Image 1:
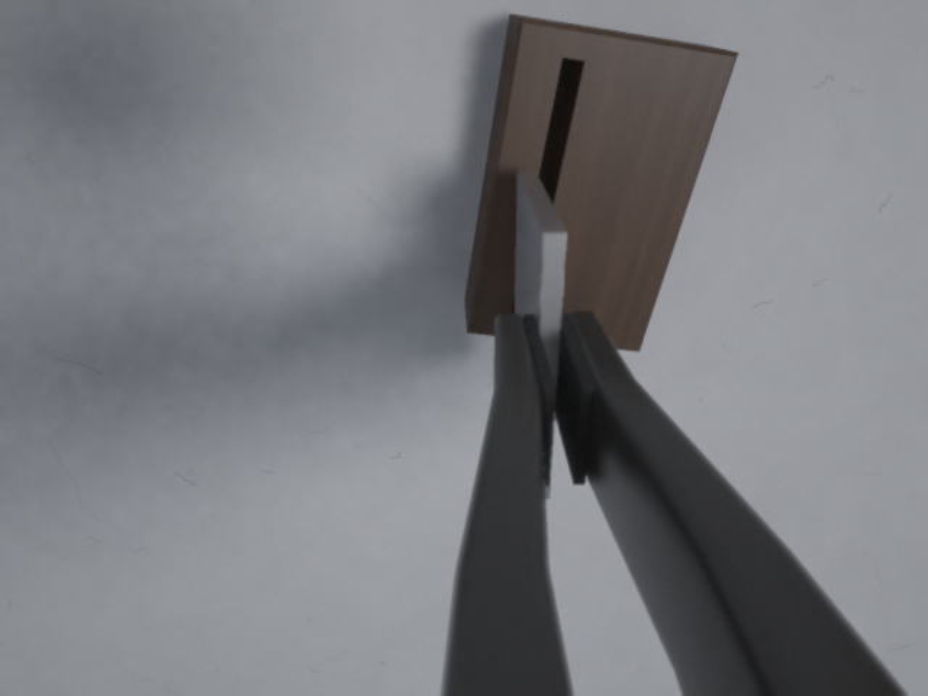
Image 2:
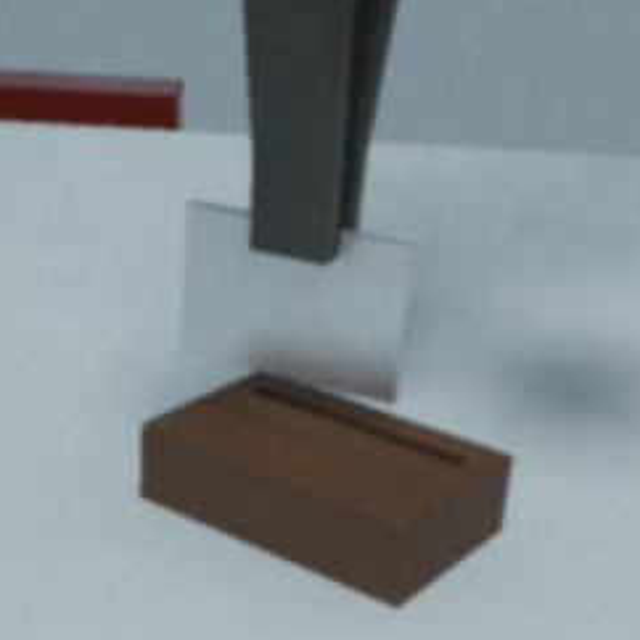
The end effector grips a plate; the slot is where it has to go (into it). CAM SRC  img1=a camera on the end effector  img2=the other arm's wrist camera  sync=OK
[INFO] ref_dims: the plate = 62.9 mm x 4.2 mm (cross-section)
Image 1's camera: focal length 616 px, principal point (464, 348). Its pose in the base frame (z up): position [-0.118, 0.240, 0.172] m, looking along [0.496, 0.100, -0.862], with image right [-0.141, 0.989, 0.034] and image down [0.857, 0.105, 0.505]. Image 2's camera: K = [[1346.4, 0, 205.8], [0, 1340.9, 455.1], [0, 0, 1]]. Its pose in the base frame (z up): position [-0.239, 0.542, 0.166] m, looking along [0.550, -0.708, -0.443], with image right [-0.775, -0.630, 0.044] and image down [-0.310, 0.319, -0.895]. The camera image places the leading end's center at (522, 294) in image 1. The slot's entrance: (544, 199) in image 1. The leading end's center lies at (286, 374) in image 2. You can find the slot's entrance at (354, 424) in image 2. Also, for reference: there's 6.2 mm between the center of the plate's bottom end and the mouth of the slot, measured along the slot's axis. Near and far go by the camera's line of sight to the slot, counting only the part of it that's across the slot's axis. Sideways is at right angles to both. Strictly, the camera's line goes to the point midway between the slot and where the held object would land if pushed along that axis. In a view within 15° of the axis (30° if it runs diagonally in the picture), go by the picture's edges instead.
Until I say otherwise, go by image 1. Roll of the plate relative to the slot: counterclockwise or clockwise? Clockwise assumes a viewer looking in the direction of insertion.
counterclockwise
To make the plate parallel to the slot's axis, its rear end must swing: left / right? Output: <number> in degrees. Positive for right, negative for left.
0
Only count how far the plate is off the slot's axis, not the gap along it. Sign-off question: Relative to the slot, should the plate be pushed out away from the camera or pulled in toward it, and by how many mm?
In toward the camera, 19.5 mm
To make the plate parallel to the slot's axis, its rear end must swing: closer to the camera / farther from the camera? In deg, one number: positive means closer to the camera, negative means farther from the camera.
0
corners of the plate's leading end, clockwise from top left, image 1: (517, 171), (535, 171), (527, 394), (512, 394)
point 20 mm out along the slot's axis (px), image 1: (557, 226)
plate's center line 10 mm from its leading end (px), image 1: (527, 311)
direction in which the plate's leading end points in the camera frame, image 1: [-0.03, -0.51, 0.86]
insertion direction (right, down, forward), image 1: [-0.03, -0.51, 0.86]
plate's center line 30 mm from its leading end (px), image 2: (294, 266)
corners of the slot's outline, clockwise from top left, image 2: (249, 391), (261, 386), (469, 459), (459, 466)
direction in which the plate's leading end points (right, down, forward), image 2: [-0.04, 0.90, 0.44]
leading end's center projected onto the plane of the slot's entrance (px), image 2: (284, 396)
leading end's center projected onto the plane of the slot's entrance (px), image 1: (520, 284)
